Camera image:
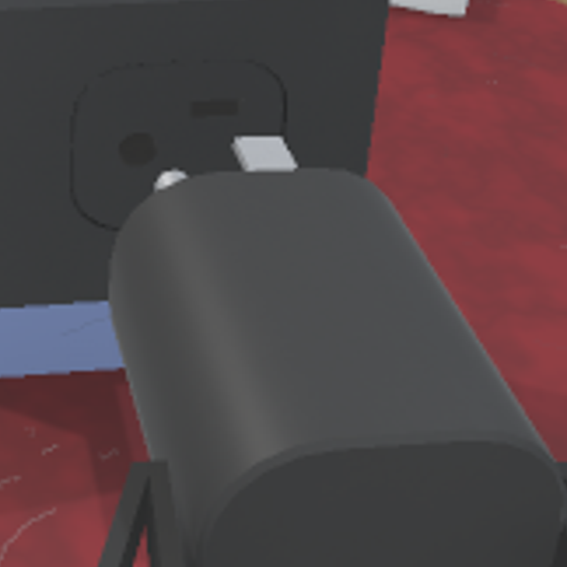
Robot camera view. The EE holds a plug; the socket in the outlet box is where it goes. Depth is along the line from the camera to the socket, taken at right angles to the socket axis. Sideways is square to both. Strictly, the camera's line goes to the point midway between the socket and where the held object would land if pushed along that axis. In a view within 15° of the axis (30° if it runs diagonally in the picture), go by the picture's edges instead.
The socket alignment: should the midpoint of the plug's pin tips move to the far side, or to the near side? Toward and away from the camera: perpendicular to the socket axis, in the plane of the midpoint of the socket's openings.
far side
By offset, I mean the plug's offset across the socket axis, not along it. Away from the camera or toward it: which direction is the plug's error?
Toward the camera.
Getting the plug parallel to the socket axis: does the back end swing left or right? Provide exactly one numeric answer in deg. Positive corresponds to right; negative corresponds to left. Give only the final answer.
-1
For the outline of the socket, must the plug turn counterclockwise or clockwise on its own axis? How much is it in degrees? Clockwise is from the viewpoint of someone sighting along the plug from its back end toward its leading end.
2° counterclockwise
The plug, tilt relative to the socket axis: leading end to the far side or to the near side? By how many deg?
1° to the far side
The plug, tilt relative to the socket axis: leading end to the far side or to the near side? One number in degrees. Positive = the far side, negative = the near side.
1
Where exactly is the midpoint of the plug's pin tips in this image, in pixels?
(214, 181)
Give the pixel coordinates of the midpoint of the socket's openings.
(178, 147)
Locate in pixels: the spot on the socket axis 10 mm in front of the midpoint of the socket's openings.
(194, 190)
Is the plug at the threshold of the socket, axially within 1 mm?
no
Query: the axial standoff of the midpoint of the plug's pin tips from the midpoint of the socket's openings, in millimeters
12
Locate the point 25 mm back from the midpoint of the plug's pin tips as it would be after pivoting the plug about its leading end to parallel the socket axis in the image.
(265, 309)
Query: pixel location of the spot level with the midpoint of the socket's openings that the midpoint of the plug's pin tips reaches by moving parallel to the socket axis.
(194, 131)
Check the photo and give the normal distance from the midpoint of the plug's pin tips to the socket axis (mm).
3
